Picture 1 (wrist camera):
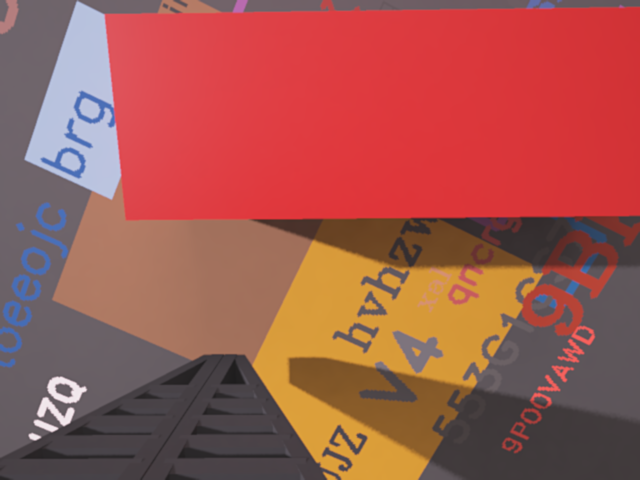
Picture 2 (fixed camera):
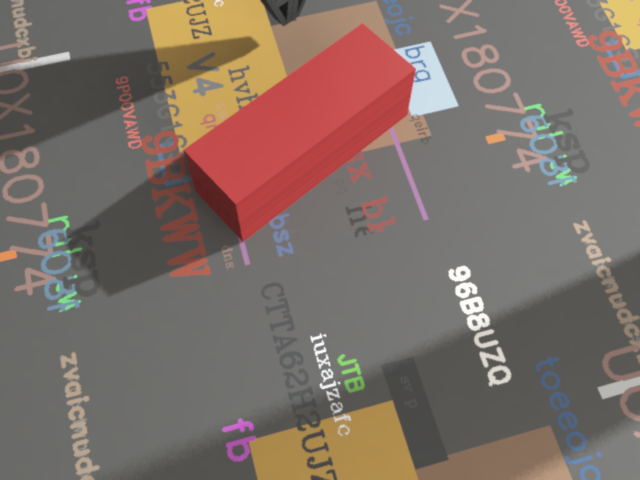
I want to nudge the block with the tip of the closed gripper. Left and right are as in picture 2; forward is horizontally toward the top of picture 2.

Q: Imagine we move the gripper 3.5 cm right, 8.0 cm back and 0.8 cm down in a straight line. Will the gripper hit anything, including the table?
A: Yes.
